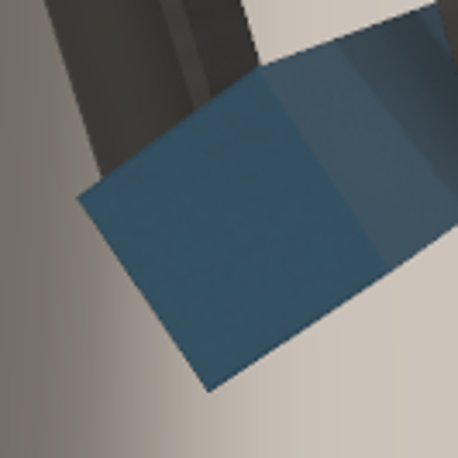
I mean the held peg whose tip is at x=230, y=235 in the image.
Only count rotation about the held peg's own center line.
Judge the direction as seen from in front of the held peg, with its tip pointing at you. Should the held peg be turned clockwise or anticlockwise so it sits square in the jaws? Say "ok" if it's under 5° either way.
clockwise
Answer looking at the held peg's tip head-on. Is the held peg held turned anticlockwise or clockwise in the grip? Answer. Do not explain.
anticlockwise
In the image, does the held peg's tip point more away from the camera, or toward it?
toward
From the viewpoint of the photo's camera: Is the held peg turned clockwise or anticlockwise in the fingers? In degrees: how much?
anticlockwise, 18°
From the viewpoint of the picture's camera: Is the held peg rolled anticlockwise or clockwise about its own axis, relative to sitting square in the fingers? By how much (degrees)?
anticlockwise, 18°
